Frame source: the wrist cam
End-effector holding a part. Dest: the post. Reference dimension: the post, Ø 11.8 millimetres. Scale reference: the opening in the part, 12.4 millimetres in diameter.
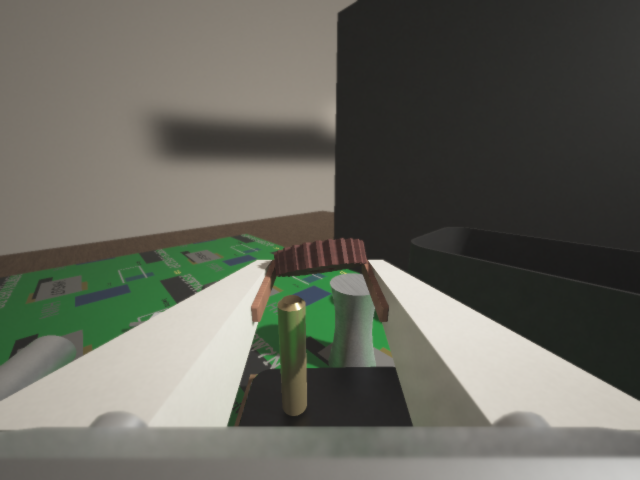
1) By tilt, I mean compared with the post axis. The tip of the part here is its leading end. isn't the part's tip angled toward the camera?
yes

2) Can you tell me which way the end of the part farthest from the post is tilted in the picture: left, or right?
Left

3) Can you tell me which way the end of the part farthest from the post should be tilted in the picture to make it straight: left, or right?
Right

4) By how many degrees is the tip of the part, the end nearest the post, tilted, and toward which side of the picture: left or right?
6° to the right

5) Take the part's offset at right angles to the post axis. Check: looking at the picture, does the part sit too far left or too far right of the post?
Too far right

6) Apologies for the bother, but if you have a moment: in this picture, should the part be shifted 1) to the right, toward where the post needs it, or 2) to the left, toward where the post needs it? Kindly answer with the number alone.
2

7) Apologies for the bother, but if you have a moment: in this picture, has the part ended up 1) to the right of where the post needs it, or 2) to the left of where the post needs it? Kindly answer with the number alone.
1
